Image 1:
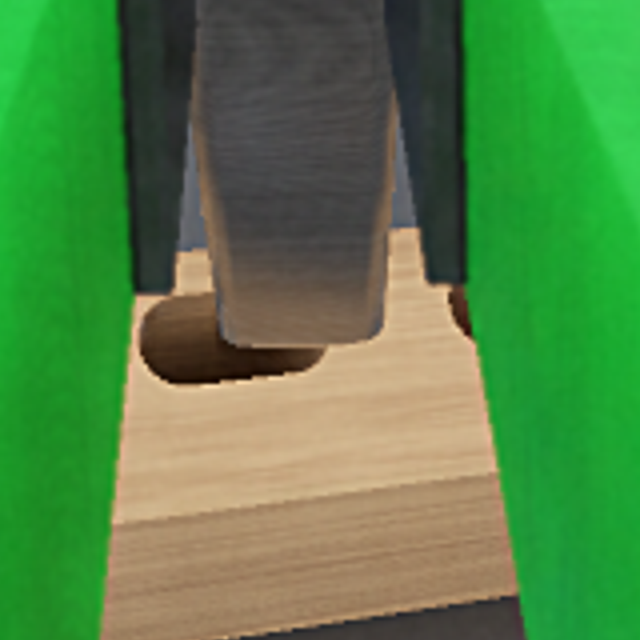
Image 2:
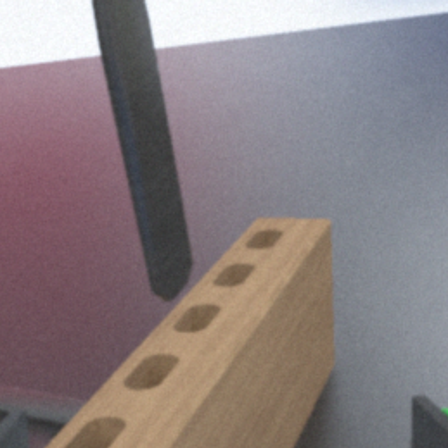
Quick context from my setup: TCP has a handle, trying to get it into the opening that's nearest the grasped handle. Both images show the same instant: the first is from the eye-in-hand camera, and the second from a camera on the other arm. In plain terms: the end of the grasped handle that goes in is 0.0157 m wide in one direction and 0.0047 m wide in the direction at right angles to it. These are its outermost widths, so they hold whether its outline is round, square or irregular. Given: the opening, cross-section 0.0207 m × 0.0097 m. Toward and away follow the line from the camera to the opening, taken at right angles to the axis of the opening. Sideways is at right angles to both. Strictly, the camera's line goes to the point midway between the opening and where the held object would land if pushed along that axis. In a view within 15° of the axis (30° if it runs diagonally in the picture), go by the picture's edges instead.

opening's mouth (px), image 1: (234, 334)
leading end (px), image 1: (301, 332)
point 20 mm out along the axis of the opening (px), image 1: (271, 258)
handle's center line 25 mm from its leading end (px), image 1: (298, 236)
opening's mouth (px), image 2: (151, 371)
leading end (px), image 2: (175, 290)
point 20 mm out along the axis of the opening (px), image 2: (142, 295)
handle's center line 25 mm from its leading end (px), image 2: (156, 195)
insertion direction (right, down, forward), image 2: [0.09, 0.88, 0.47]
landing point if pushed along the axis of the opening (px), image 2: (184, 371)
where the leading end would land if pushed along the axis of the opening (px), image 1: (259, 409)
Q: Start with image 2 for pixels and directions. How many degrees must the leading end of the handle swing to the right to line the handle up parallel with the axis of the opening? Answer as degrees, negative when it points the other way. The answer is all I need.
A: -5
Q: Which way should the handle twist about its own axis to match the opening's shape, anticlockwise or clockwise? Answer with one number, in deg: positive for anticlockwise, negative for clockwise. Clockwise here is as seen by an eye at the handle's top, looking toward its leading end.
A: 9
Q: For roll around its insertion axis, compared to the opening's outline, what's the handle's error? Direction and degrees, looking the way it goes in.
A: Clockwise 9°
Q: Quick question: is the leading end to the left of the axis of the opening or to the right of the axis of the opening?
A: right
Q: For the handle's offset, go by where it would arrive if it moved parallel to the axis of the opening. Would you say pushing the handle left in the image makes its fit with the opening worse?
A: No
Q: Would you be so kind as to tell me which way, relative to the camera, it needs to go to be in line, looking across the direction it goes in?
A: Away from the camera
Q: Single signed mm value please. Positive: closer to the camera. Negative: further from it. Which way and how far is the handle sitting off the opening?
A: 2.2
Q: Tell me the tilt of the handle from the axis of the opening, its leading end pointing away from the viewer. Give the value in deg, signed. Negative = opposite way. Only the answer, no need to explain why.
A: 12
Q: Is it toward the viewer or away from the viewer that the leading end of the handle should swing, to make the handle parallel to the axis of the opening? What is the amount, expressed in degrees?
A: 12° toward
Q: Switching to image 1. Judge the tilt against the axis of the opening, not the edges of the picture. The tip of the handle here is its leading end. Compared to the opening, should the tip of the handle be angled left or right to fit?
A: Left.
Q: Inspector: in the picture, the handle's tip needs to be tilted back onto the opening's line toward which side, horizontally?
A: Left
